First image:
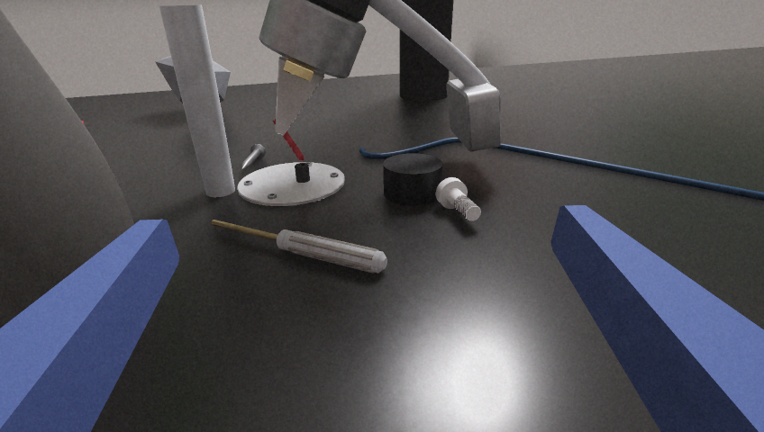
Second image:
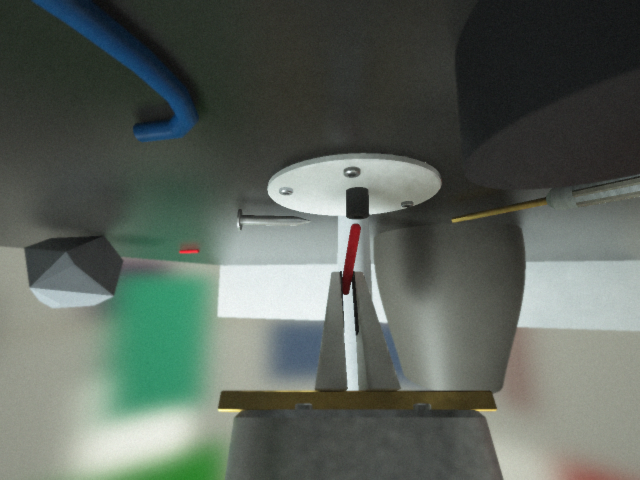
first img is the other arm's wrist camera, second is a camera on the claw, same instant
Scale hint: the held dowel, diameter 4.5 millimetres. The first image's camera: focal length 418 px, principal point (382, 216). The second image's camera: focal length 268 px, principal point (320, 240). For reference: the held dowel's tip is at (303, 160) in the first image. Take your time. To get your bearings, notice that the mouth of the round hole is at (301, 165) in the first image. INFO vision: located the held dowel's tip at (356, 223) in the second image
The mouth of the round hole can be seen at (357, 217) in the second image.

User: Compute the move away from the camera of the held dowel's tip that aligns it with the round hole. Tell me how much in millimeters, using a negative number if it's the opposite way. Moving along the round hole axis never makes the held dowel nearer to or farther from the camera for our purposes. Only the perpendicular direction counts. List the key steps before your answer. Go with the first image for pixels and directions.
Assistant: The first image: leading end at (303, 160), round hole at (301, 165)
The second image: leading end at (356, 223), round hole at (357, 217)
Let g be the gap along the axis, d the offset away from the first image's camera, and s the offset to the right in the first image
s ≈ 1.5 mm
In the first image it looks 3.1 mm out along the axis: 0.94 g + 0.34 d = 3.1
In the second image it looks -0.5 mm across the axis (right is positive): -1.0 d + 0.02 s = -0.5
Solving: g = 3.1 mm, d = 0.5 mm
So: -0.5
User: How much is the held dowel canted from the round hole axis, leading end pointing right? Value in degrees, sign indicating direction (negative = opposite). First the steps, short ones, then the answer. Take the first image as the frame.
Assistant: Leading end at (303, 160)
30 mm back along its center line: (278, 124)
If it were straight, that would be at (298, 118)
The difference has a component of 20.7 px left
At about 1.48 px/mm, that's 20.7 / 1.48 = 14.0 mm
Its tail end leans asin(14.0 / 30) = 28° that way, so its leading end points right
So: 28
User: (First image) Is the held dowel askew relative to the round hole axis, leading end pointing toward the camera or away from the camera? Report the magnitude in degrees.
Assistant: Toward, 11 degrees
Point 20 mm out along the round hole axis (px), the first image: (298, 137)
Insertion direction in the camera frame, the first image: [0.02, 0.89, 0.46]
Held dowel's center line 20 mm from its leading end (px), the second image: (349, 265)
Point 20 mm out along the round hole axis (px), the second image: (358, 263)
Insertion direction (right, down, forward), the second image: [0.00, -0.99, 0.15]
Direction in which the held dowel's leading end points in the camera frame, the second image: [0.12, -0.93, -0.35]
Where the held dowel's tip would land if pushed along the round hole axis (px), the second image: (356, 216)
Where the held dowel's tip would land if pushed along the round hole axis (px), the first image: (303, 164)
